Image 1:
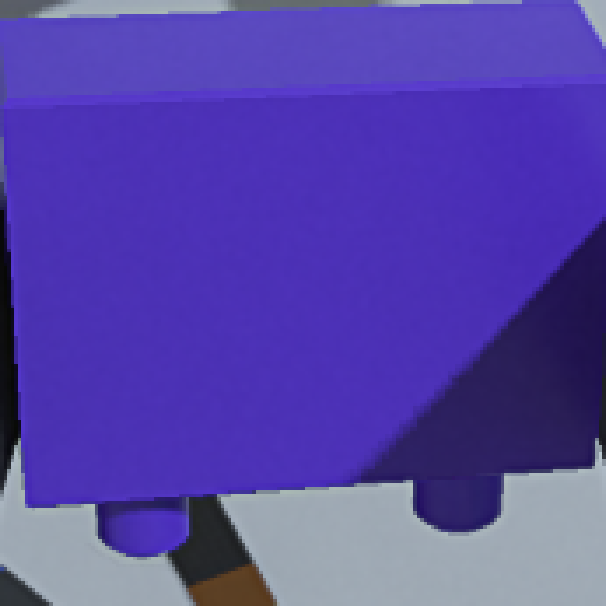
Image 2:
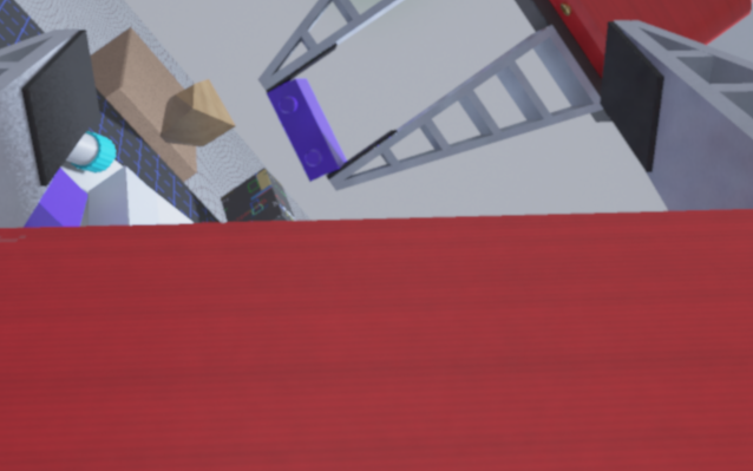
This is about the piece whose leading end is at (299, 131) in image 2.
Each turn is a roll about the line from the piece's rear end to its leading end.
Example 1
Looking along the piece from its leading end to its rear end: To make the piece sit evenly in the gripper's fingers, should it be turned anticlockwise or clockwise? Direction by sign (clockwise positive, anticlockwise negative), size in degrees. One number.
-9
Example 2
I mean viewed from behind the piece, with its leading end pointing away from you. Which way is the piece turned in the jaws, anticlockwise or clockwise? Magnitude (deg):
Anticlockwise, 9 degrees
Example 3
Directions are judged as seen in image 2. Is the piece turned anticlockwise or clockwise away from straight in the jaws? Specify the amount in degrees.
Clockwise, 9 degrees
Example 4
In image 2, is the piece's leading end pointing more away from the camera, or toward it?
Toward
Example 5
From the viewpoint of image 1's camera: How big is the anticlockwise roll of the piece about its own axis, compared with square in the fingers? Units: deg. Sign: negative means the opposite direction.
9
